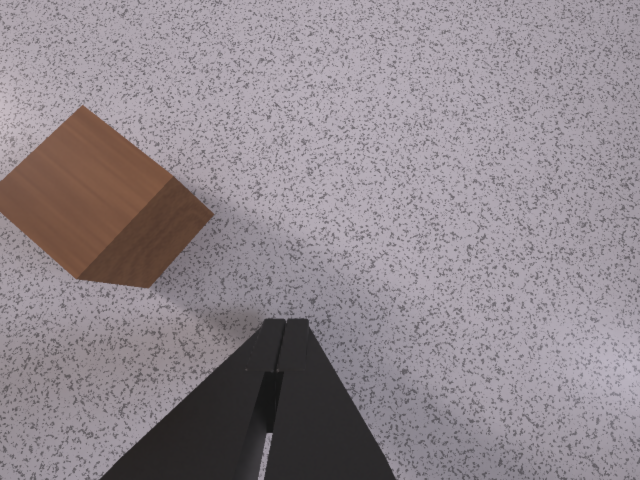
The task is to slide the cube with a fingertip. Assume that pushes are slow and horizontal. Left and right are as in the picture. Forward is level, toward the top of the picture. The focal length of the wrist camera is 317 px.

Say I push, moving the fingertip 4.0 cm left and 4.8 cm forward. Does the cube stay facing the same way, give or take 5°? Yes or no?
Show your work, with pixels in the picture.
The push goes from (286, 342) to (179, 205).
In the picture, it goes mostly up.
The center of mass is at (119, 207). Projected to the push's height, it's at (130, 213).
The push's line passes right of the center of mass.
Pushing up, right of the center of mass, turns it counterclockwise.
Answer: No
